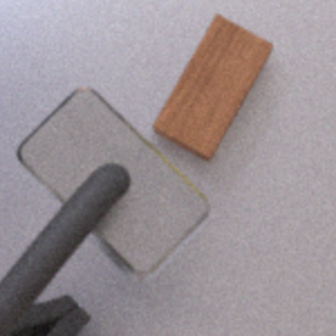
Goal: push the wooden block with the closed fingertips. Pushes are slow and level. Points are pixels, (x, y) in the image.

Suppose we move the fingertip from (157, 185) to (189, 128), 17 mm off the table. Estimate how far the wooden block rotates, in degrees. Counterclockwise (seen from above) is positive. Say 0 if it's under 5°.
0
